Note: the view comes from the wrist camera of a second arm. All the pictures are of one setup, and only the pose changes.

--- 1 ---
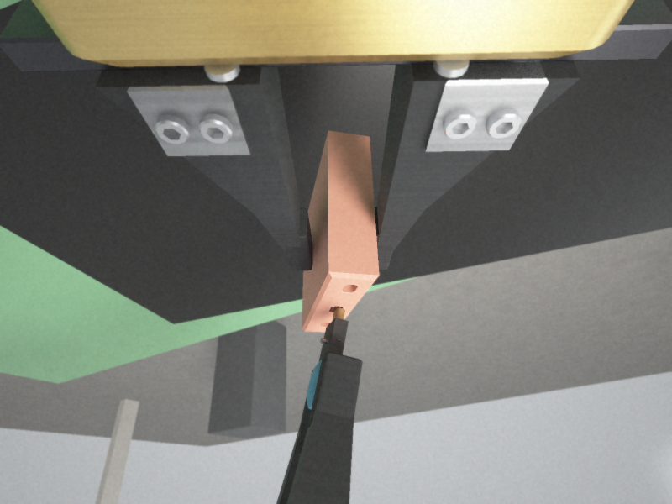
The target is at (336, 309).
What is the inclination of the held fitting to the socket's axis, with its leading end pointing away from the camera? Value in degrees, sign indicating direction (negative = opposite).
5
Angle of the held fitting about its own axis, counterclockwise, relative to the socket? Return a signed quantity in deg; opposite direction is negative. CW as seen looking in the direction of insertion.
-5

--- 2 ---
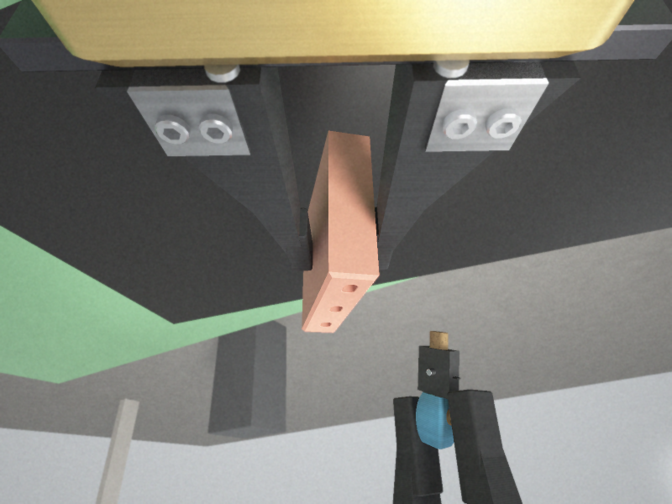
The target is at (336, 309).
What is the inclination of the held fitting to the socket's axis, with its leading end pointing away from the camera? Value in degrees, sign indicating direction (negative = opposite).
-19
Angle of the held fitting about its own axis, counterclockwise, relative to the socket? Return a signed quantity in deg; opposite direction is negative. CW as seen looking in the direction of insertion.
-25

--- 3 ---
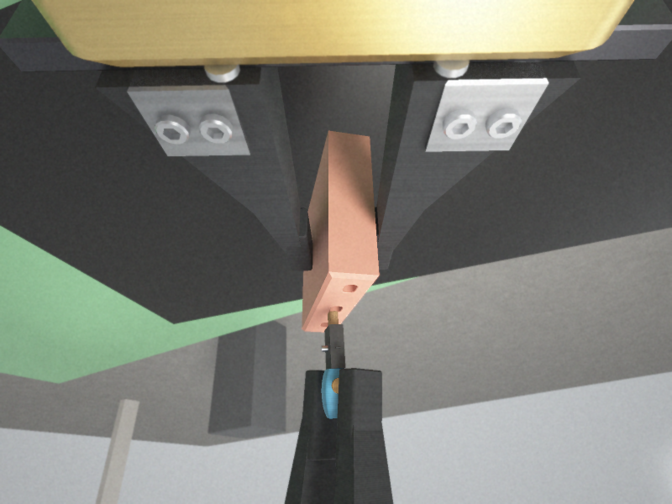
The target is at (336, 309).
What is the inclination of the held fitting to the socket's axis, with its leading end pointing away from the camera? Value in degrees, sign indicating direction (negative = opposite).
-6
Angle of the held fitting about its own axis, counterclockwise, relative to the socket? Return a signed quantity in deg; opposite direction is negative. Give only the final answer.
2

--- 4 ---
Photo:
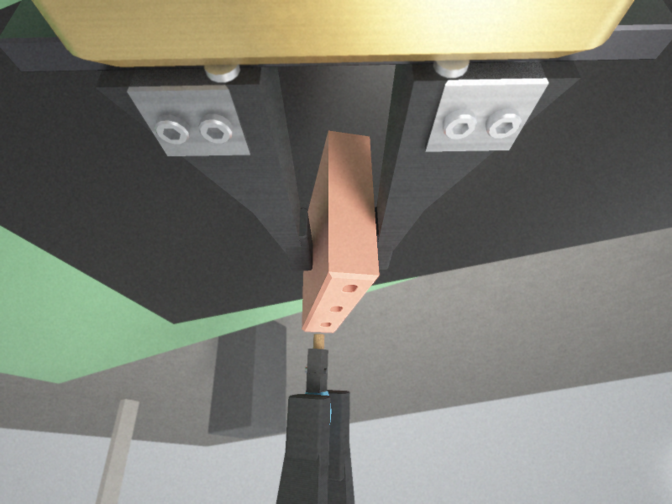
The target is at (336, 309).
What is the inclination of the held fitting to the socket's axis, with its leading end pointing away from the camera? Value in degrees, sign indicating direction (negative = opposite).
-10
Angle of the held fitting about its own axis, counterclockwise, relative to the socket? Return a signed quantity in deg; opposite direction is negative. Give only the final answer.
21

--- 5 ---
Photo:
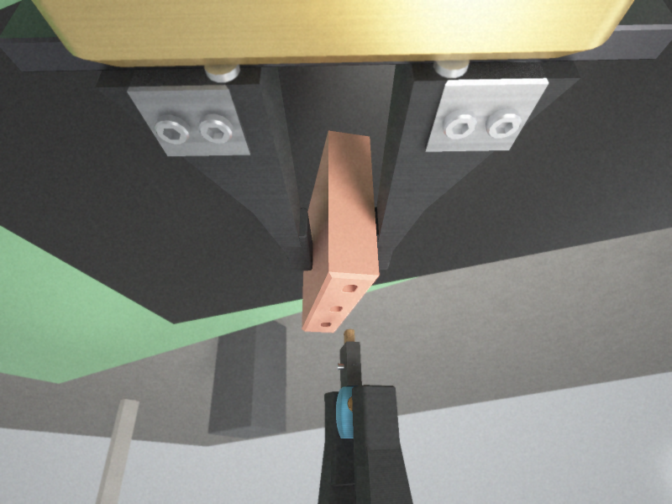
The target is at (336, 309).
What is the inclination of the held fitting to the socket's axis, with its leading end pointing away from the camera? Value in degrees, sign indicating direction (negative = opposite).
1
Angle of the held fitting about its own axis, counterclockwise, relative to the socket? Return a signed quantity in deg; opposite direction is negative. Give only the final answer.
2

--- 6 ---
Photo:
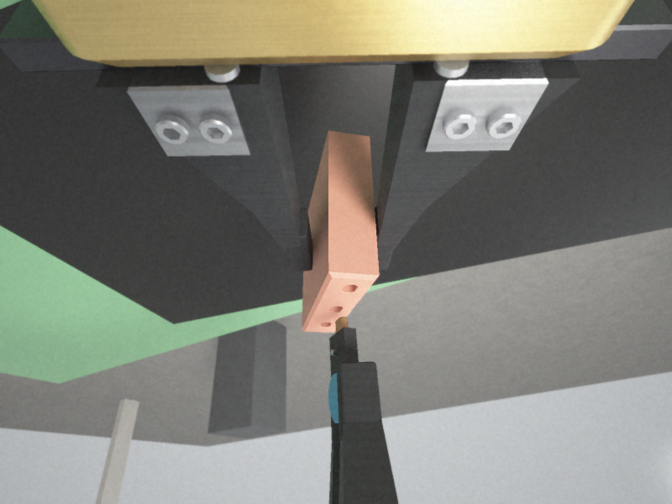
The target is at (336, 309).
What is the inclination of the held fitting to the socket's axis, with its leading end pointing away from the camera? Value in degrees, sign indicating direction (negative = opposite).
4
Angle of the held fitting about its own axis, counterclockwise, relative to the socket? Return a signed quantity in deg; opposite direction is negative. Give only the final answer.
-13

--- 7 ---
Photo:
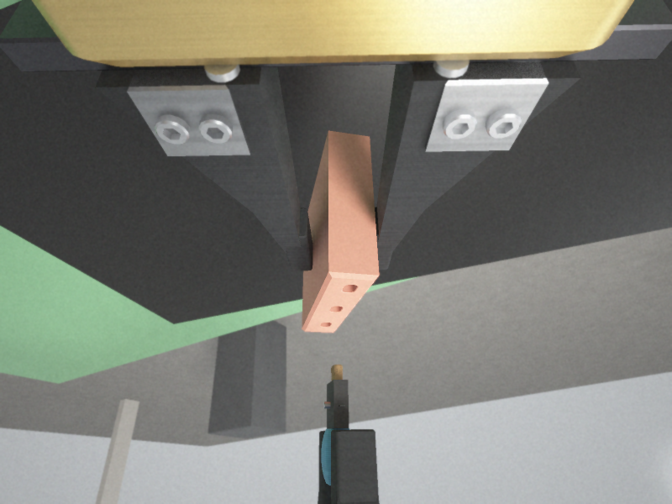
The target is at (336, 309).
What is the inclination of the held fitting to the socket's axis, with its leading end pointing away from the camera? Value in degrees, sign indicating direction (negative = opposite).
0
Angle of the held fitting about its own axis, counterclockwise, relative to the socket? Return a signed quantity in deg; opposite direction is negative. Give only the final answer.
0

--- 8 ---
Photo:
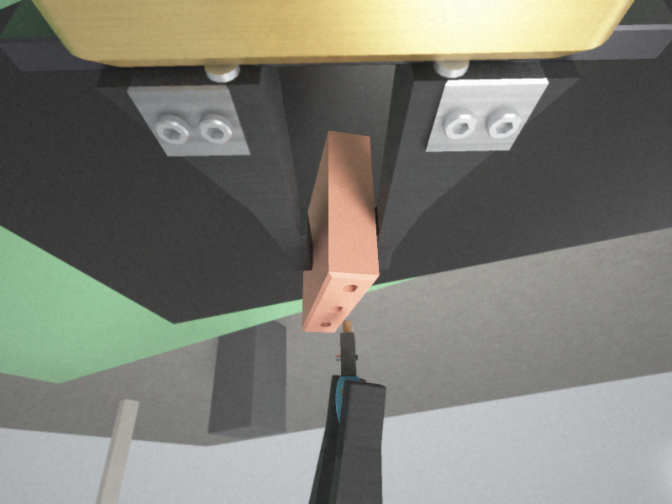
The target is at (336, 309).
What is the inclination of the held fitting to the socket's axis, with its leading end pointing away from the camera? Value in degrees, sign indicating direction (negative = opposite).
1
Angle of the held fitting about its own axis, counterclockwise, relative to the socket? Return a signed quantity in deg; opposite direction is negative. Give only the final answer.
17
